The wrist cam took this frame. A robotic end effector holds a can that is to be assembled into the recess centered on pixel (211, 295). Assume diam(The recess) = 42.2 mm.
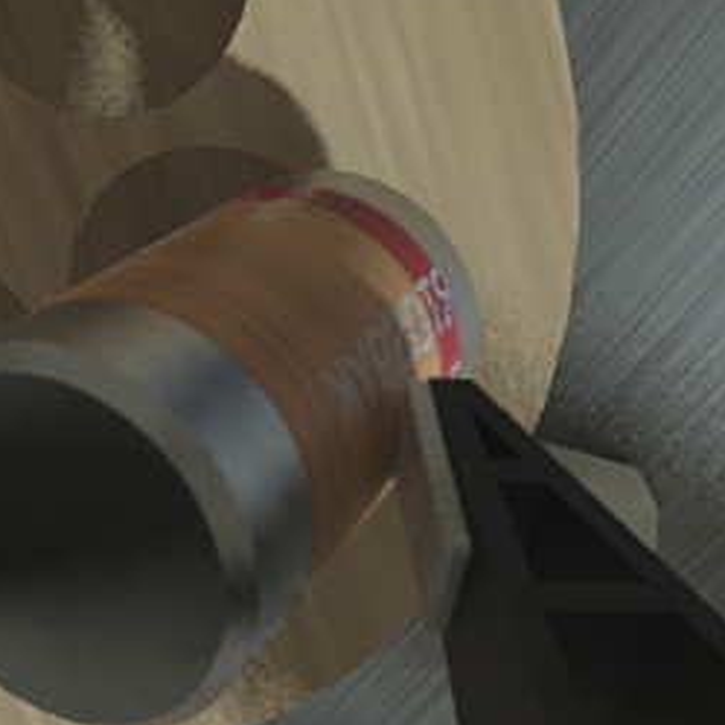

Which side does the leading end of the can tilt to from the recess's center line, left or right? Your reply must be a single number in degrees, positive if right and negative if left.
14
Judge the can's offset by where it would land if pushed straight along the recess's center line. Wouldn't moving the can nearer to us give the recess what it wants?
No
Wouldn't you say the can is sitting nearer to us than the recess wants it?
Yes
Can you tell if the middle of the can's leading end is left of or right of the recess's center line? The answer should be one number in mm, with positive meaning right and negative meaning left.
16.2
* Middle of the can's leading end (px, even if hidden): [334, 314]
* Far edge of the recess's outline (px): [160, 416]
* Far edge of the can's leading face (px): [287, 418]
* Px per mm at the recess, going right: 7.1
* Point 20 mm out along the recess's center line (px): [179, 350]
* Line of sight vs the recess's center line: 23°
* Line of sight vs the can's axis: 28°
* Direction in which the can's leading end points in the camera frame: [0.49, -0.38, 0.78]
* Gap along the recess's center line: 9.6 mm
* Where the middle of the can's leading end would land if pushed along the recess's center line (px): [343, 288]
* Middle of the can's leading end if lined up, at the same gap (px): [196, 320]
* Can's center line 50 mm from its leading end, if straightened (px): [275, 502]
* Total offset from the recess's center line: 18.4 mm
